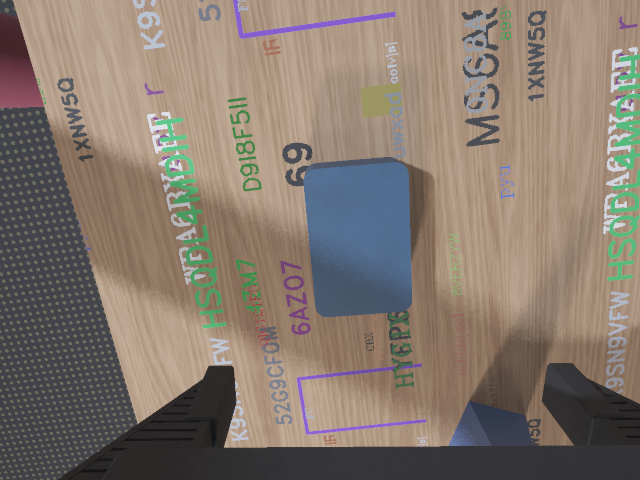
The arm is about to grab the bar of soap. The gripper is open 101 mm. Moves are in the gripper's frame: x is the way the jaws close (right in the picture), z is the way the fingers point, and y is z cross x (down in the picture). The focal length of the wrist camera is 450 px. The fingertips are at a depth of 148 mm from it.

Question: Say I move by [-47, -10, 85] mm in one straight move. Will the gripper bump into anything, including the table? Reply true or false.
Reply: false

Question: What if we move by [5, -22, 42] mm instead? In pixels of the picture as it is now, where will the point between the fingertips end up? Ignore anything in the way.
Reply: [389, 275]

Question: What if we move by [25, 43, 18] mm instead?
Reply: [443, 450]
